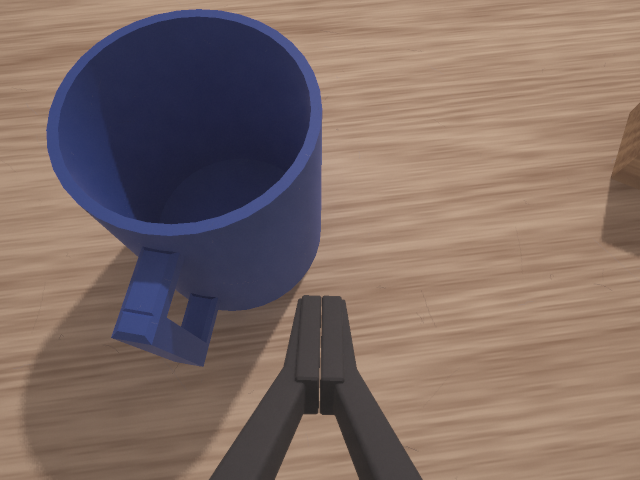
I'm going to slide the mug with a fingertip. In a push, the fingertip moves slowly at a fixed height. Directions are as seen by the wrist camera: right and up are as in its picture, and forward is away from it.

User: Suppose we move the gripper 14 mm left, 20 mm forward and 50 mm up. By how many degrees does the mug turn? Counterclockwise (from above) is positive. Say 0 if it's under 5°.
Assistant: 22

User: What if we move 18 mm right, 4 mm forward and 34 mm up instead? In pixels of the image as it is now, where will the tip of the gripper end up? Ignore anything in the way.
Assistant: [382, 193]

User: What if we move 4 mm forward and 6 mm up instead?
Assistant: [321, 288]

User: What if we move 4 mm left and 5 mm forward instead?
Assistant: [307, 309]

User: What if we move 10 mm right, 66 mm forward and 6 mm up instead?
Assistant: [344, 274]
